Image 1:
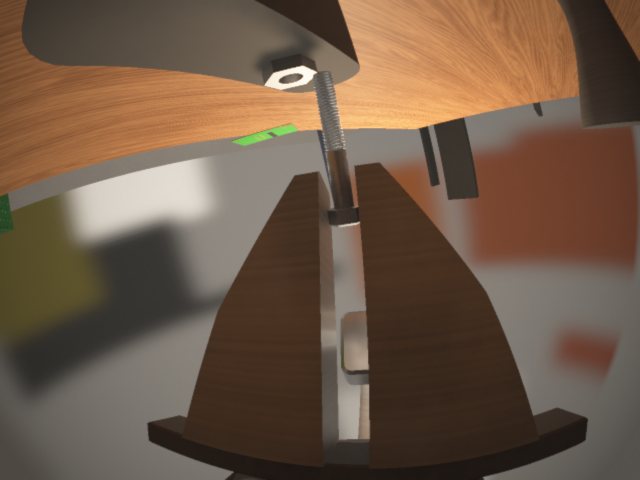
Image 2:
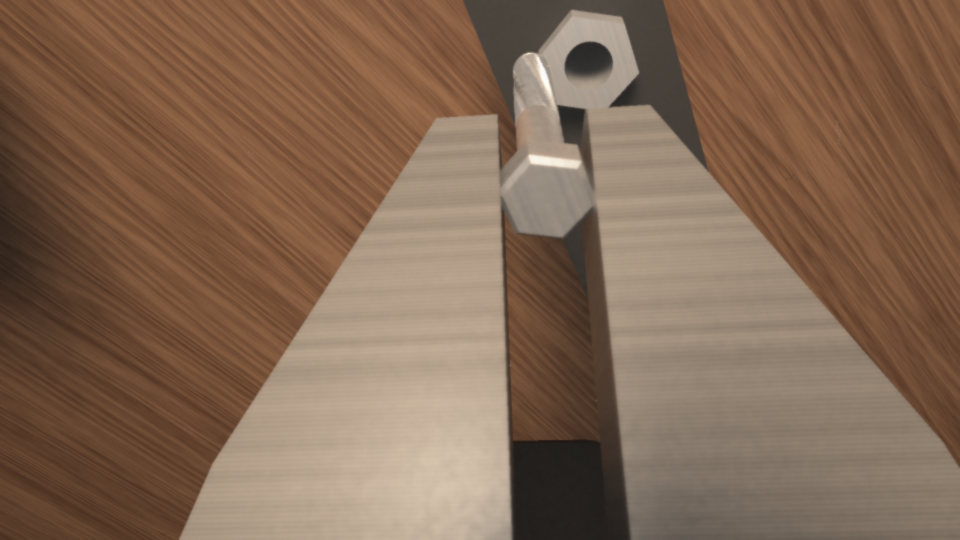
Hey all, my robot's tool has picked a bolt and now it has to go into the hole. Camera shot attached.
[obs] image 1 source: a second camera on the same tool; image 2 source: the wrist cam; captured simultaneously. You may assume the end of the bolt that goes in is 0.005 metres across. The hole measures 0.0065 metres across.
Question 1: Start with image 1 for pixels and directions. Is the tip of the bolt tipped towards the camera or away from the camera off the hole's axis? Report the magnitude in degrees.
0.6° towards
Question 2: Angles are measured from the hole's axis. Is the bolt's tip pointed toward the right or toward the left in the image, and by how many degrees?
Toward the right, 3.6°
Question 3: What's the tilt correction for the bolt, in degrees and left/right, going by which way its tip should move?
3.6° left
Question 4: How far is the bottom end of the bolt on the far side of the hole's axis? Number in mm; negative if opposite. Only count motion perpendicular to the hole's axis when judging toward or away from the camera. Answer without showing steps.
-1.0
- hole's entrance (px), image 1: x=291, y=78
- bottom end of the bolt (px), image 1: x=322, y=74
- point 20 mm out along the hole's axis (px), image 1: x=308, y=153
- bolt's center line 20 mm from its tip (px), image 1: x=335, y=152
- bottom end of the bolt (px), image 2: x=531, y=70
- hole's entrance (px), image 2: x=588, y=65
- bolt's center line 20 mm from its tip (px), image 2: x=538, y=126
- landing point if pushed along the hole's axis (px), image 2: x=531, y=67
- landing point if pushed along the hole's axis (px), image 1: x=320, y=70
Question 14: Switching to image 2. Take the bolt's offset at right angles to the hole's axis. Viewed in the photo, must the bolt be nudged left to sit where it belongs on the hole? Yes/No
No
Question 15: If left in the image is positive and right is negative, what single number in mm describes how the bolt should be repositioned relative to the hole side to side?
-7.7 mm
